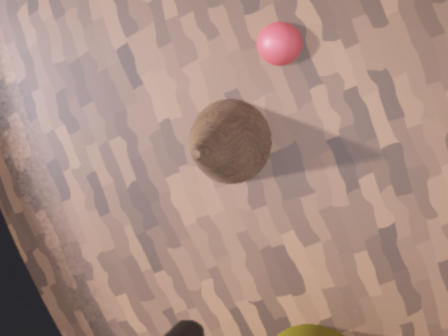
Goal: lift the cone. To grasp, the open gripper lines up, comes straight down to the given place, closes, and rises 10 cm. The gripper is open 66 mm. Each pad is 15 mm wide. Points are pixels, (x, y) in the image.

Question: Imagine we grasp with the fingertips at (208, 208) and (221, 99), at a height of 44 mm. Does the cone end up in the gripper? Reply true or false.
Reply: true
